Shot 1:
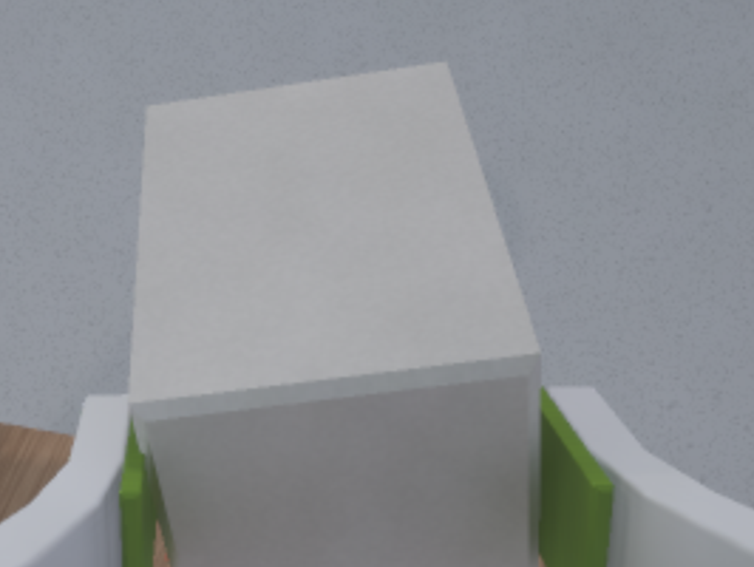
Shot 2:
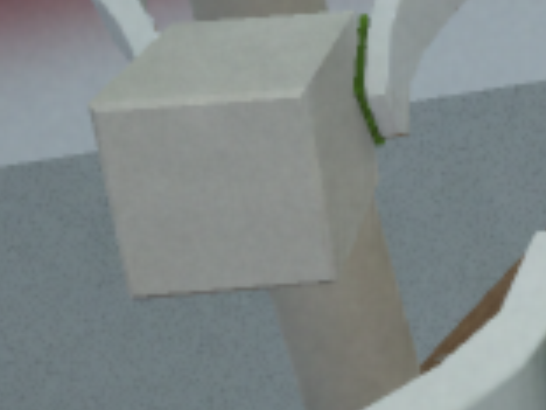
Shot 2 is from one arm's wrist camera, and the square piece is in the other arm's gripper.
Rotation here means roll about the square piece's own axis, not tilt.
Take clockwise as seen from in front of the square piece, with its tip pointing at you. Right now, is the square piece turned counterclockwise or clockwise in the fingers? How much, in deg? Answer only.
8 degrees clockwise
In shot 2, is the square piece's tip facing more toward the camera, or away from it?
toward
